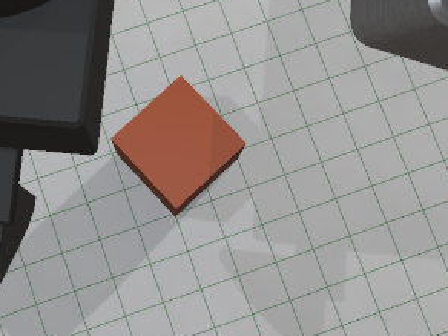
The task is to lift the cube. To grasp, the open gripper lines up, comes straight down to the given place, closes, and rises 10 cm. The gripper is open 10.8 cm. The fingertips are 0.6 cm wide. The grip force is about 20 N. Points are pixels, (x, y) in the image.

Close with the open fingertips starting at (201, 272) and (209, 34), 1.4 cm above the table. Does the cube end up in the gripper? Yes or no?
No
